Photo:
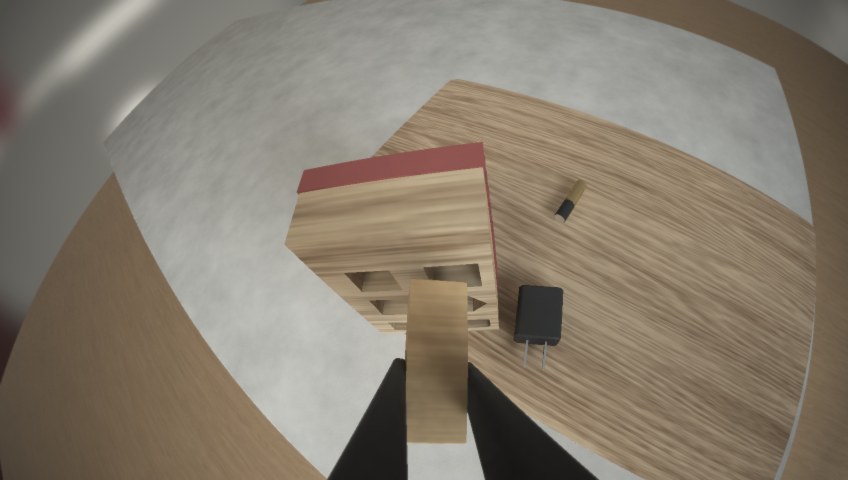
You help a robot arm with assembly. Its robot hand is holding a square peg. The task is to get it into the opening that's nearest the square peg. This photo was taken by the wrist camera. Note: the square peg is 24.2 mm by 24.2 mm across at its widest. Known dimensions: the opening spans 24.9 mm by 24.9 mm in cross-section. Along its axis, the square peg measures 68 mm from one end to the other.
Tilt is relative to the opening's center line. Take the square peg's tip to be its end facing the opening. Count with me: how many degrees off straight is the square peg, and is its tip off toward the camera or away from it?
2.7 degrees, toward the camera.

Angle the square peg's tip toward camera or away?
away

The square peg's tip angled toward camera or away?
toward

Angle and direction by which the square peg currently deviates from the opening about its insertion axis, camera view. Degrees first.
18.5° clockwise

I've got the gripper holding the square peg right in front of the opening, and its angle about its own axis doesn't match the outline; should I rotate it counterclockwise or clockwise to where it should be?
Rotate it 18.5° counterclockwise.

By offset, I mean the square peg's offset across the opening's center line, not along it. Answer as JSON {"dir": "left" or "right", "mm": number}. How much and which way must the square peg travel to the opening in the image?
{"dir": "right", "mm": 8.6}

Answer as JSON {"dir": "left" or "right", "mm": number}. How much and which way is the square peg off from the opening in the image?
{"dir": "left", "mm": 8.6}

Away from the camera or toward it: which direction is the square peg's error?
Toward the camera.

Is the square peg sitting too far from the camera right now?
No
